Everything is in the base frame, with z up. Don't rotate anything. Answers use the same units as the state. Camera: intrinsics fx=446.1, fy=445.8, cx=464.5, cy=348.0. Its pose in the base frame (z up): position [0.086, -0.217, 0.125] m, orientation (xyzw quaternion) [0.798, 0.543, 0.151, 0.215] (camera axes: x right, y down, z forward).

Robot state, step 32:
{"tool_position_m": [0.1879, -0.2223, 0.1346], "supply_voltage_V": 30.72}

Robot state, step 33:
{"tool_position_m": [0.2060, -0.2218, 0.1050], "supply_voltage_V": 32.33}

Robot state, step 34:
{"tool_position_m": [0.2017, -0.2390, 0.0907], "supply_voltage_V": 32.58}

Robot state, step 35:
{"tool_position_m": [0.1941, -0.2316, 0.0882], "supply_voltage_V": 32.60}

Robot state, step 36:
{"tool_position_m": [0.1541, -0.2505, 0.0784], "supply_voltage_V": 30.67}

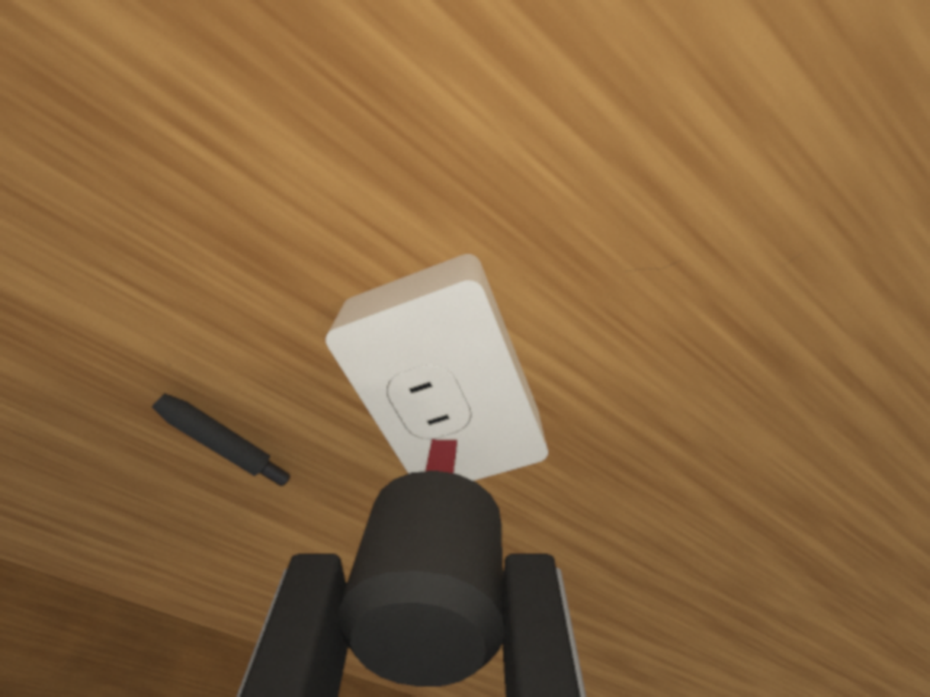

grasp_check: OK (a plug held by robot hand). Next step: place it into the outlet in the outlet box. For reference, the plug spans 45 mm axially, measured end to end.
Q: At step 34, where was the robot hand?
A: [0.2017, -0.2390, 0.0907]

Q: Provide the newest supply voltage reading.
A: 30.67 V

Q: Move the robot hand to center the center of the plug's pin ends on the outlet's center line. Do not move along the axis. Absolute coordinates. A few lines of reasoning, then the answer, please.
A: Now at [0.1541, -0.2505, 0.0784]
Move by [-0.0021, -0.0048, 0.0000]
x: 0.1541 - 0.0021 = 0.1520
y: -0.2505 - 0.0048 = -0.2553
z: 0.0784 + 0.0000 = 0.0784
Answer: [0.1520, -0.2553, 0.0784]
